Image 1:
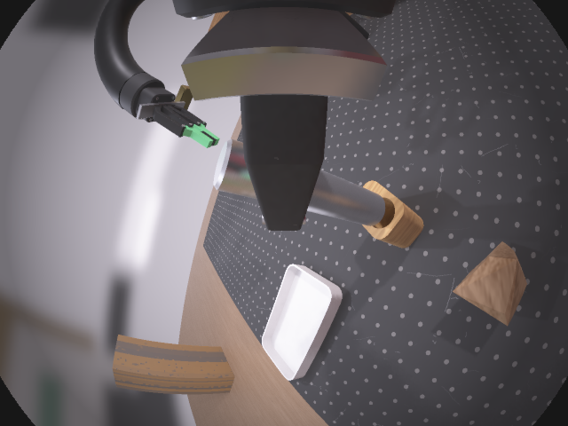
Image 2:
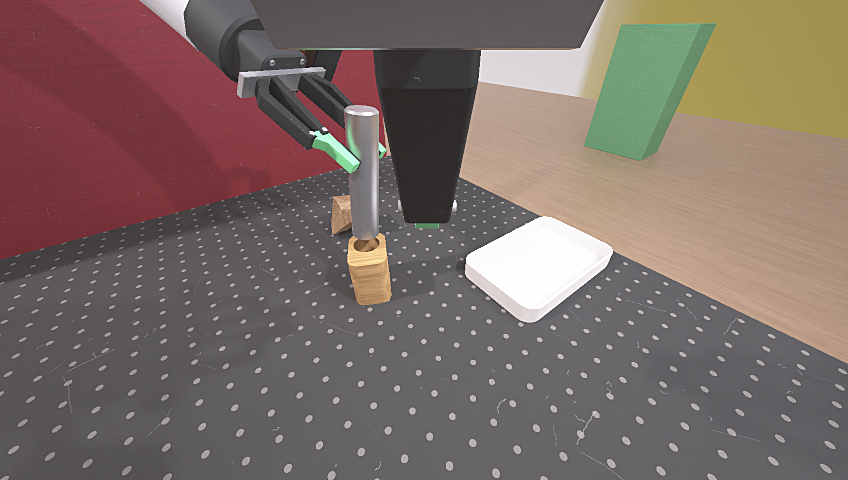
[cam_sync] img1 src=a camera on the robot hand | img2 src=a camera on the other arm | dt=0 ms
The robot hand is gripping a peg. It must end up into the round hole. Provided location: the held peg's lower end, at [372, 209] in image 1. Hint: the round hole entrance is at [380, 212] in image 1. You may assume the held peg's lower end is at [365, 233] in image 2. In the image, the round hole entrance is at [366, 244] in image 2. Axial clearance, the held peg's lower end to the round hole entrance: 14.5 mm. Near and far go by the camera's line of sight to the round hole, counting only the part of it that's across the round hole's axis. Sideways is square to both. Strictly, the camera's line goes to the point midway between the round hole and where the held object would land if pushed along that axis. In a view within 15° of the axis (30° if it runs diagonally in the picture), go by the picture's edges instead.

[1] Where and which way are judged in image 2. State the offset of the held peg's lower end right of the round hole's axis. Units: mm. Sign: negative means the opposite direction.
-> 1

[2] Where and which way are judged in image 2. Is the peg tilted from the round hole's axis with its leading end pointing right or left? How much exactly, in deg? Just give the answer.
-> Left, 6°

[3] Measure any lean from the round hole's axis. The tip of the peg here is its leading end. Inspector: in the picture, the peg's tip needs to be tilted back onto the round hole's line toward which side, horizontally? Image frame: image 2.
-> Right
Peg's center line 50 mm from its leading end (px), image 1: [333, 196]
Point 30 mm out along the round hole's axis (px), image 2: [362, 222]
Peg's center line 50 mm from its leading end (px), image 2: [364, 194]
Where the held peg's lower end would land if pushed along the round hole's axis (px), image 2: [367, 243]
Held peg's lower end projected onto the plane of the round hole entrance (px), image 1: [380, 214]
